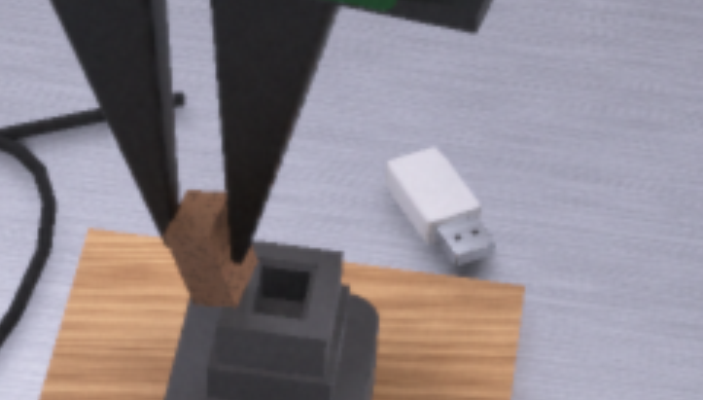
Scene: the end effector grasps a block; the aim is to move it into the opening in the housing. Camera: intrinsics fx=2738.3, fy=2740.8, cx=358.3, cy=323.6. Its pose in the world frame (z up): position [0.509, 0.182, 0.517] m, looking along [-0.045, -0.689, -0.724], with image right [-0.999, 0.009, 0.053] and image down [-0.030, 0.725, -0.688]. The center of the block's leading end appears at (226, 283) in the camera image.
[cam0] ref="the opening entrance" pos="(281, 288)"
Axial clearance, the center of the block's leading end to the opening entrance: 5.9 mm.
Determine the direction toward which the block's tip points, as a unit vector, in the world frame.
[-0.31, 0.04, -0.95]
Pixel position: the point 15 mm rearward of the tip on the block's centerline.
(206, 237)
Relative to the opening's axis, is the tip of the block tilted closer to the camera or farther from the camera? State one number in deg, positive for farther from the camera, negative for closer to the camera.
-2
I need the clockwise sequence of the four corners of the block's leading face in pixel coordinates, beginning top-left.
(215, 259), (258, 261), (236, 307), (193, 305)
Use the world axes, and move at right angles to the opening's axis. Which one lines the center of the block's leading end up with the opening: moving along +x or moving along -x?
-x
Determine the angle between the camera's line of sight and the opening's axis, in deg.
44
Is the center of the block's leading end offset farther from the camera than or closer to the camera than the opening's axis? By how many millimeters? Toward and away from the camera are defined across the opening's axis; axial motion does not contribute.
4.8 mm closer
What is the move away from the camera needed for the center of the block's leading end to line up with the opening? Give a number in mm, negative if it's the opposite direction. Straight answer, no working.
+4.8
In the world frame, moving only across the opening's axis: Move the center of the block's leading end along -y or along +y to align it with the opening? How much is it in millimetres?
4.7 mm -y
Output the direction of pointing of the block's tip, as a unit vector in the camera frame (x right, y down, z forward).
[0.26, 0.69, 0.67]
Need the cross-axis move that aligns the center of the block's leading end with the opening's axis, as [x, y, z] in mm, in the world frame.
[-13.1, -4.7, 0.0]
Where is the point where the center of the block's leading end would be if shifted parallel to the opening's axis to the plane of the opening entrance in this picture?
(225, 300)
